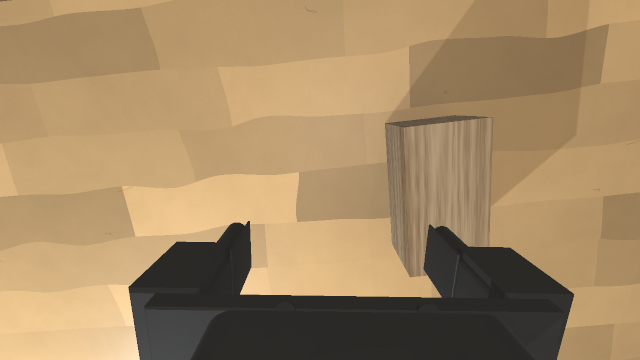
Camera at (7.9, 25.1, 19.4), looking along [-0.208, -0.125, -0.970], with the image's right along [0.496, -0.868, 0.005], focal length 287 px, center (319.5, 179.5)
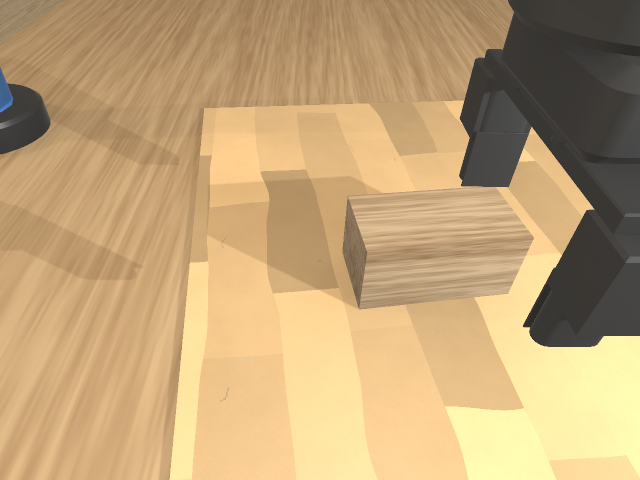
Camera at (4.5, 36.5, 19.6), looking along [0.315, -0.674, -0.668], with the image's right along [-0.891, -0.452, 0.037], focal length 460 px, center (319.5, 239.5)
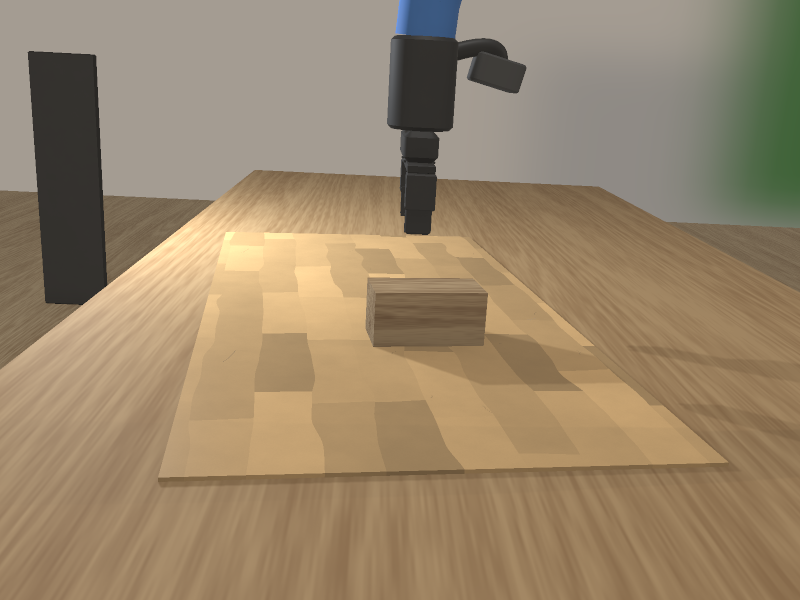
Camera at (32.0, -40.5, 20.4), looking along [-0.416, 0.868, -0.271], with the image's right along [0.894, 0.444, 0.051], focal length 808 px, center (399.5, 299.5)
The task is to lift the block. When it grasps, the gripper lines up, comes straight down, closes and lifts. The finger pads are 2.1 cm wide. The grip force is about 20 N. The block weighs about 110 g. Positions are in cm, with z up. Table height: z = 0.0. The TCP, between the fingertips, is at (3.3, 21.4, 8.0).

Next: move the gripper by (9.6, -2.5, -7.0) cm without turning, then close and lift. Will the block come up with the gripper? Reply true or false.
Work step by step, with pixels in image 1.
Open fingertips: (384, 84) and (508, 86)
Their height above the table: 1.1 cm
Way in: clear.
Between the pads: nothing. They close 0.7 cm to the side of it.
Answer: false
